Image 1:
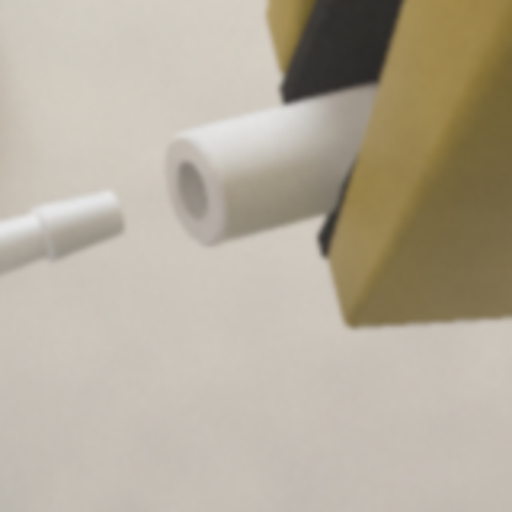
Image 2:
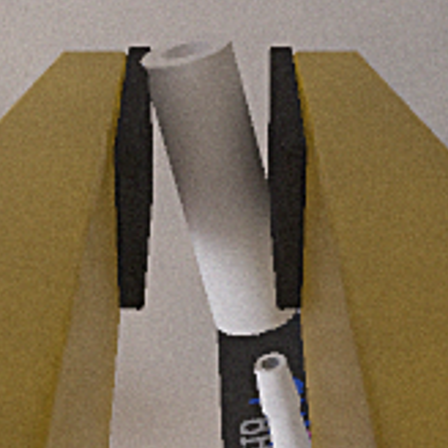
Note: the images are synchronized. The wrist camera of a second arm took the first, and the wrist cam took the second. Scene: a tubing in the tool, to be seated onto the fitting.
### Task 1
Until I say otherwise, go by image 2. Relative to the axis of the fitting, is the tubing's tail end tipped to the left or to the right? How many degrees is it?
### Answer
0°
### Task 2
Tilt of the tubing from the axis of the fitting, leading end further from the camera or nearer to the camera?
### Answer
nearer
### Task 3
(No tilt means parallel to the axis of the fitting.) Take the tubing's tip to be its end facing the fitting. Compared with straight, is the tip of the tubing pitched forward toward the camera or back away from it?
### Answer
The tip is pitched forward toward the camera.
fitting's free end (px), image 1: [115, 213]
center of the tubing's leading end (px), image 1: [192, 190]
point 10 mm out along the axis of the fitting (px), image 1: [227, 179]
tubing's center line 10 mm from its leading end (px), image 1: [298, 162]
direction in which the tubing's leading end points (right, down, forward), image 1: [-0.93, 0.23, -0.28]
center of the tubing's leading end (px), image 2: [257, 314]
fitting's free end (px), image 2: [270, 363]
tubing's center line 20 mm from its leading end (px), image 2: [213, 151]
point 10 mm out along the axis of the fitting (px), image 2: [251, 291]
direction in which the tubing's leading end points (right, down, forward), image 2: [0.25, 0.91, 0.33]
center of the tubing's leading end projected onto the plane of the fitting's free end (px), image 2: [270, 362]
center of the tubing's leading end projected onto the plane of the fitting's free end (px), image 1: [115, 214]
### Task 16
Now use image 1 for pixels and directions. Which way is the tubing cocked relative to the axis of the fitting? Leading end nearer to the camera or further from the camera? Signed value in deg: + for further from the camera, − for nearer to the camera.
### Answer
-7
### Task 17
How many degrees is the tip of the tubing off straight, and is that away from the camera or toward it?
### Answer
7°, toward the camera
